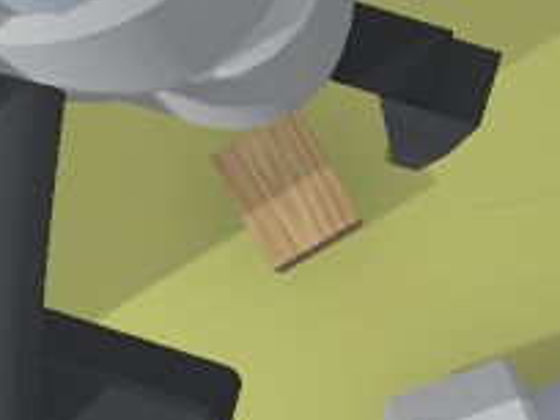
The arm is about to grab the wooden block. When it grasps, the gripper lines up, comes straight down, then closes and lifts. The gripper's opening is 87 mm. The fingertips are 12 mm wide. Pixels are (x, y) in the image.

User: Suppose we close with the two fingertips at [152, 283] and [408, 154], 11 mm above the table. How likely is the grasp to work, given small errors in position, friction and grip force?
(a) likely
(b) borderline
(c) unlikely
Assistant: a
